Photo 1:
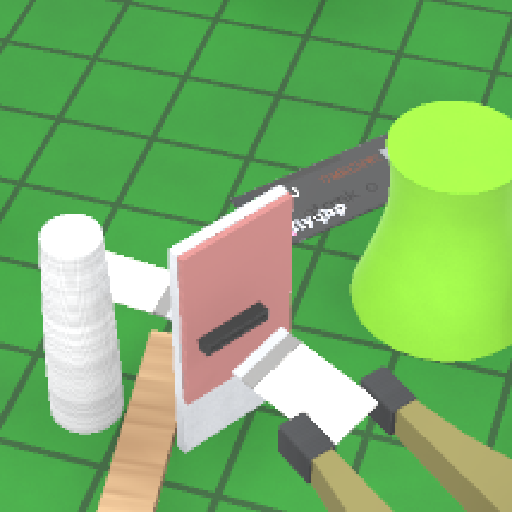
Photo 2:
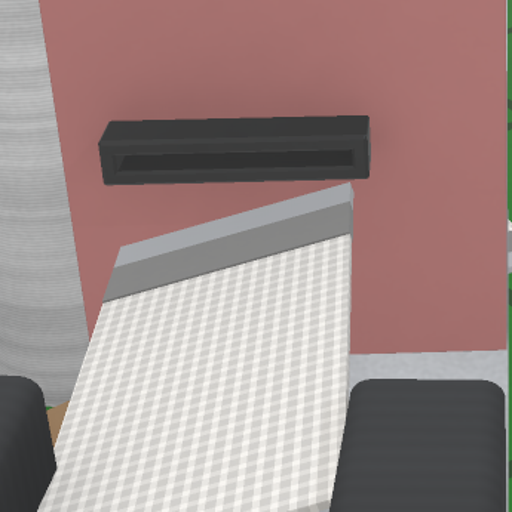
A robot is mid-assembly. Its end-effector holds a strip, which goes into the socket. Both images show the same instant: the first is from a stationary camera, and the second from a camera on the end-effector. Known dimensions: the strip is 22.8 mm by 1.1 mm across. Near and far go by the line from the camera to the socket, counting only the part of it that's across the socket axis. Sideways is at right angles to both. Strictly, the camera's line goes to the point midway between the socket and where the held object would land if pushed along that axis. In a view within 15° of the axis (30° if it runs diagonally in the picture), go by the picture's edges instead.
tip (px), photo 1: (257, 349)
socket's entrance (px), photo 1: (238, 333)
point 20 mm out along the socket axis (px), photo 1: (277, 368)
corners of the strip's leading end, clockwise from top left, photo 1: (232, 371), (281, 326), (281, 328), (233, 373)
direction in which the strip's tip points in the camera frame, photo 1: [-0.65, -0.48, 0.59]
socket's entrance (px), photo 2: (234, 161)
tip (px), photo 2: (237, 219)
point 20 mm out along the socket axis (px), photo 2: (204, 266)
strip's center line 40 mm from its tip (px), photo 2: (186, 490)
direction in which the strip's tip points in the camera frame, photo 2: [-0.09, -0.38, 0.92]
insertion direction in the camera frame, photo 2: [-0.04, -0.40, 0.91]
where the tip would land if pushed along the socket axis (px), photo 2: (247, 179)
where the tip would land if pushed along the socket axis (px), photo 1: (241, 336)

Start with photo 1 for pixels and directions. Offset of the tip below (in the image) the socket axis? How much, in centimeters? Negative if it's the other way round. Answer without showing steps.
0.01

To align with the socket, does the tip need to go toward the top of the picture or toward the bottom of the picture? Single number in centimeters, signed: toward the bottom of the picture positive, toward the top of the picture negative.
-0.01

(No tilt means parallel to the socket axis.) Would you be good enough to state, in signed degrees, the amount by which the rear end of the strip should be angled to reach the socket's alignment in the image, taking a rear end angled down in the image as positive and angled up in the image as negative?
+3°

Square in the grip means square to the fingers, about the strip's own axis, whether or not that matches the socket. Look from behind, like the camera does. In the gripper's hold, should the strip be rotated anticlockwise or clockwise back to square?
It should be rotated clockwise by 15 degrees.

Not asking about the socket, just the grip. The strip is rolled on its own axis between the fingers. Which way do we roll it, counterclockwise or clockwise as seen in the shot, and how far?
Clockwise, 15°

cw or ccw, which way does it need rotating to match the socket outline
cw

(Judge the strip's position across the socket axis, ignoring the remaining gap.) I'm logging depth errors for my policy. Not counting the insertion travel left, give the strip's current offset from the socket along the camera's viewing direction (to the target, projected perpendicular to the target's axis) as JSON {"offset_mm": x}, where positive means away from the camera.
{"offset_mm": 2.4}

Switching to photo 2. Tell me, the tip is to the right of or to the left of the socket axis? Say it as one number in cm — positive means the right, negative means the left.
0.17

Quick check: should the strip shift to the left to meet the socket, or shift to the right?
It should shift to the left.

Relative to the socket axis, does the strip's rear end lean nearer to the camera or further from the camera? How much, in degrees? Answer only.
nearer, 2°

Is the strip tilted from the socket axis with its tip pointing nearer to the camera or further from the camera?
further
